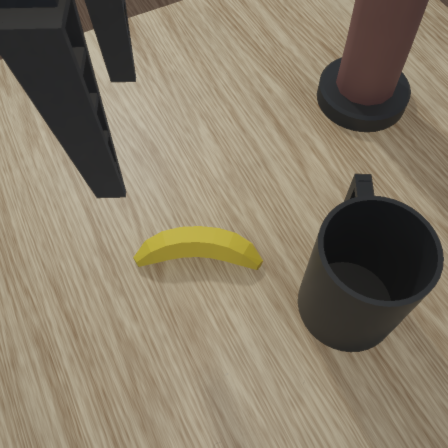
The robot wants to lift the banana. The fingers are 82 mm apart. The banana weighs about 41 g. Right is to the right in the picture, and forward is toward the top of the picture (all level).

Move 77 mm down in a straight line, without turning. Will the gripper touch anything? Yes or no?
No
